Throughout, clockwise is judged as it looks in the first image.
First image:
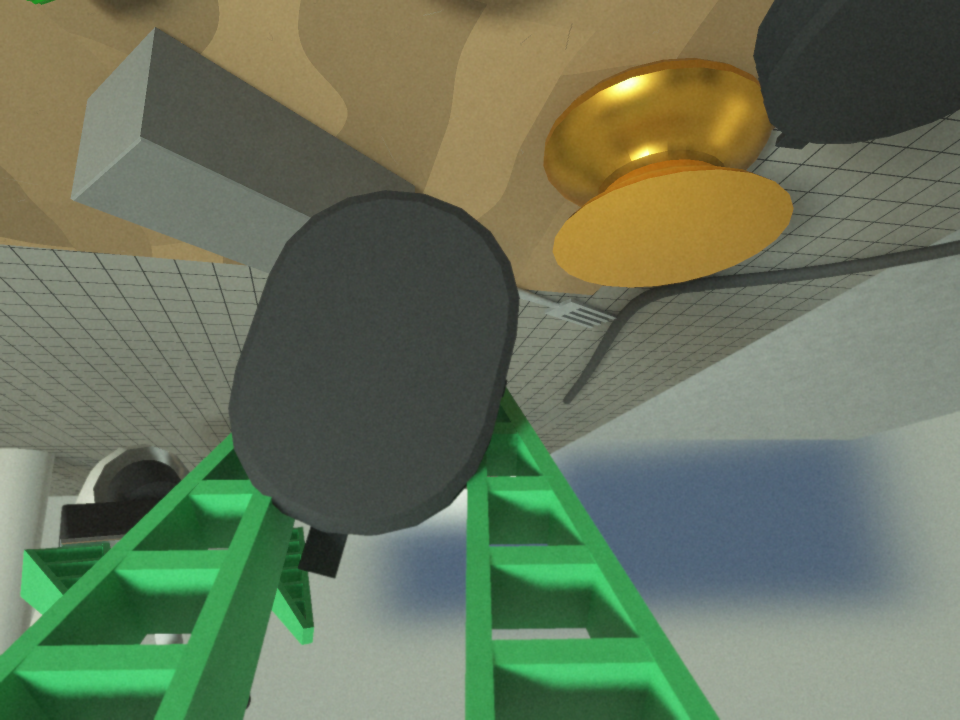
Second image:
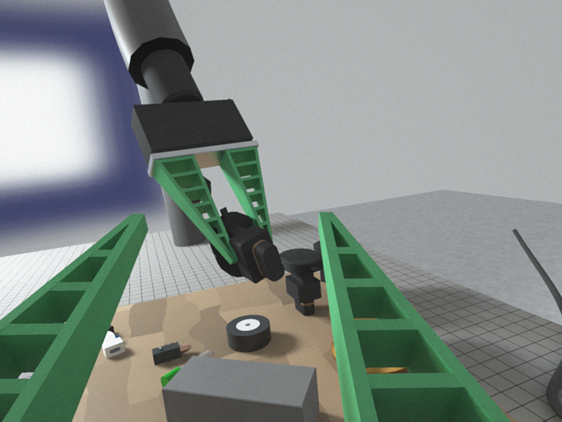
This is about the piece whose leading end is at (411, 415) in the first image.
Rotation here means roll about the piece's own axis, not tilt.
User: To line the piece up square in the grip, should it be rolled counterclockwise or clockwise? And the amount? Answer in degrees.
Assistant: Counterclockwise, 15°

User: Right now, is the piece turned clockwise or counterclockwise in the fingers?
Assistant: Clockwise

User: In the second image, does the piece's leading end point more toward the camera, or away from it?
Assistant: Toward

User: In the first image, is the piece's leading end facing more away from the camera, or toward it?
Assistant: Away
